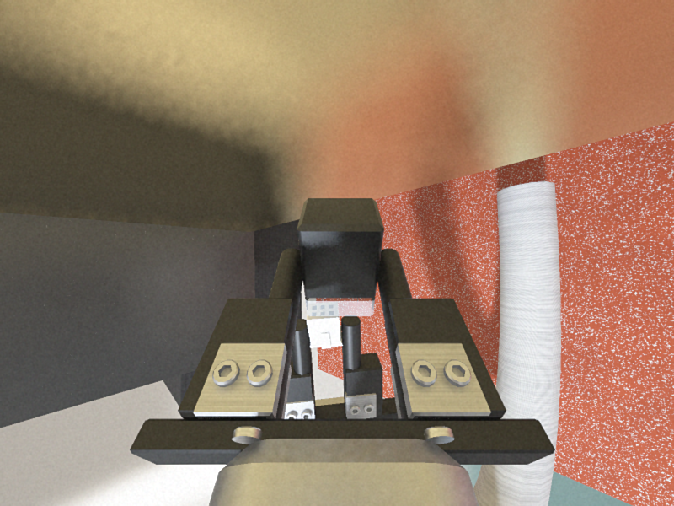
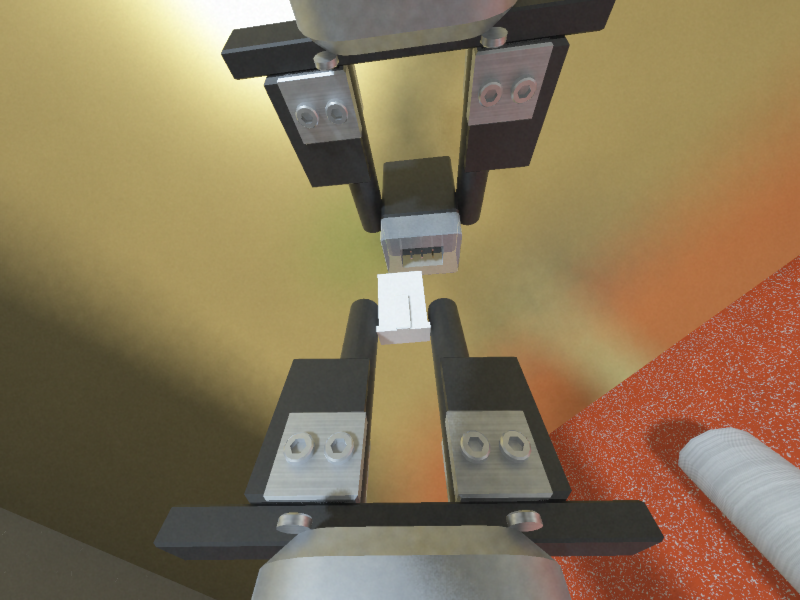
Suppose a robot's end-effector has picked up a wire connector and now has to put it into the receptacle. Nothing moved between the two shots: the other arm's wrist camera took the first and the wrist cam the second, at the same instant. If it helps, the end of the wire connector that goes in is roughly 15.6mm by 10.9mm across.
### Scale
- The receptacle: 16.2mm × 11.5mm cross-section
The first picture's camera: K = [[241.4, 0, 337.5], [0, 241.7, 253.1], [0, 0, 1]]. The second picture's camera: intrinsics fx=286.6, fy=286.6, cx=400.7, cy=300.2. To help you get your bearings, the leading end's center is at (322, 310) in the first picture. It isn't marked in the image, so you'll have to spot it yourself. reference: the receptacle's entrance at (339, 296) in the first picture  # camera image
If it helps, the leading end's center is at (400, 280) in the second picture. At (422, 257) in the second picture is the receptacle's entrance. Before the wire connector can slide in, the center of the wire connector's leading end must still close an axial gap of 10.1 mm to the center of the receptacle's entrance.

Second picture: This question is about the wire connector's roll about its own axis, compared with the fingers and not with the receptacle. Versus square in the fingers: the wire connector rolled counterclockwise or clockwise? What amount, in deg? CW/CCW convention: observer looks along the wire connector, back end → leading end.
Counterclockwise, 3°
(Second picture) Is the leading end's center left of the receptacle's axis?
Yes
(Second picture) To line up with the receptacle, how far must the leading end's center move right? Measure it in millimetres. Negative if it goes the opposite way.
+8.5
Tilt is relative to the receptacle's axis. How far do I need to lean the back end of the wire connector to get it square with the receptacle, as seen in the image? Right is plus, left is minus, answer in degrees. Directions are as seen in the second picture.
-3°
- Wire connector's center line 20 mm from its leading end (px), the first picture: (325, 334)
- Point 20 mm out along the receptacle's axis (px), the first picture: (339, 323)
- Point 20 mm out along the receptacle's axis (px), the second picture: (424, 302)
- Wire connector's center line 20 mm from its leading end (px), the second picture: (403, 329)
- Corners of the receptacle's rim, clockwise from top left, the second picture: (399, 249), (443, 246), (442, 264), (402, 267)
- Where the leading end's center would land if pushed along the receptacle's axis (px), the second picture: (400, 259)
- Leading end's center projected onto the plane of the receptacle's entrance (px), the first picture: (321, 296)
